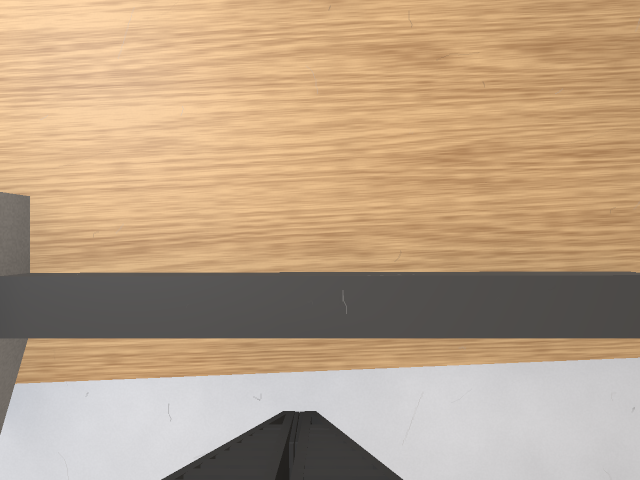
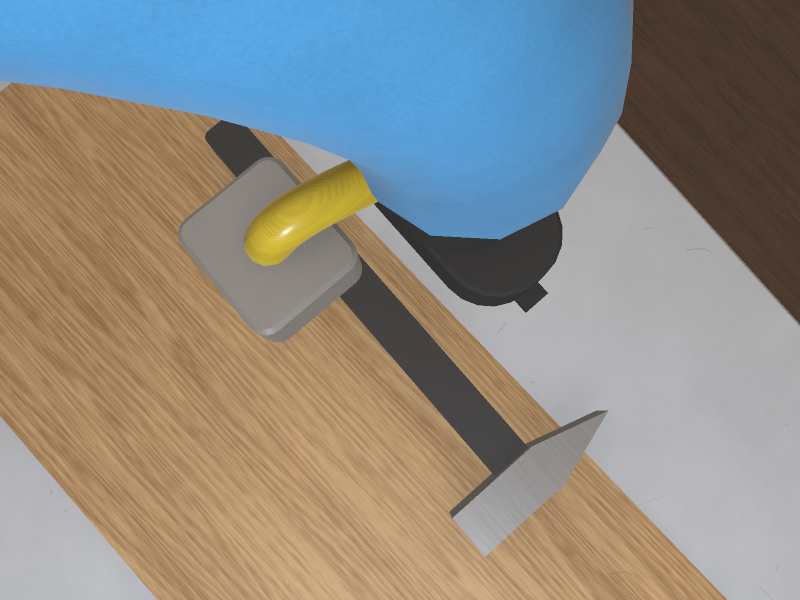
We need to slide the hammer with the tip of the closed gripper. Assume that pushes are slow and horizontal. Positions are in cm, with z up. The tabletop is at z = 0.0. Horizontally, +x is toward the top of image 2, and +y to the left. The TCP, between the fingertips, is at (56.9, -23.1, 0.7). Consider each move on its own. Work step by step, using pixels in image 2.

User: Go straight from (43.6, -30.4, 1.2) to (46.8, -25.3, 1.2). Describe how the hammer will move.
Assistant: Center of mass: (497, 454)
Path: (590, 512) to (487, 446)
Looking along the push, its line passes 0.1 cm right of the center of mass.
That leaves almost no lever to turn it.
Answer: It slides along with almost no turn.

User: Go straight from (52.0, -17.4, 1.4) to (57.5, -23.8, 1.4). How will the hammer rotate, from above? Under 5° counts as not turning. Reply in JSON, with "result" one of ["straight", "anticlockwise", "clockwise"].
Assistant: Center of mass: (497, 454)
Path: (331, 342) to (454, 237)
Looking along the push, its line passes 9.8 cm left of the center of mass.
Pushing on the left turns it clockwise.
Answer: {"result": "clockwise"}

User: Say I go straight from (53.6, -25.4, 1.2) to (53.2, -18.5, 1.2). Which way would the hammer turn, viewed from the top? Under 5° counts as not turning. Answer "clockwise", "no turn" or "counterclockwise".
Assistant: Center of mass: (497, 454)
Path: (487, 312) to (352, 319)
Looking along the push, its line passes 7.2 cm right of the center of mass.
Pushing on the right turns it counterclockwise.
Answer: counterclockwise

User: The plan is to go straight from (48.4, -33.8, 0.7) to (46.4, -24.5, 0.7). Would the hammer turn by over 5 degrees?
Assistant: Center of mass: (497, 454)
Path: (650, 413) to (470, 454)
Looking along the push, its line passes 0.3 cm right of the center of mass.
The fingertip meets that side 45° from head-on, so it slides along it, and the force ends up right of the center of mass.
That turns it counterclockwise.
Answer: Yes

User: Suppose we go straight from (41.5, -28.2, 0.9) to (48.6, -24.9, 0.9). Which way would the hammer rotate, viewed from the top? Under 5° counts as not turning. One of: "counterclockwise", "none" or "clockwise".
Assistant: Center of mass: (497, 454)
Path: (545, 554) to (478, 409)
Looking along the push, its line passes 0.1 cm right of the center of mass.
That leaves almost no lever to turn it.
Answer: none

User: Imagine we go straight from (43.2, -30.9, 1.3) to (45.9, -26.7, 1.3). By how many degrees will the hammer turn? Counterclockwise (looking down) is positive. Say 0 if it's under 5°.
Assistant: Center of mass: (497, 454)
Path: (601, 520) to (516, 464)
Looking along the push, its line passes 0.1 cm right of the center of mass.
That leaves almost no lever to turn it.
Answer: 0
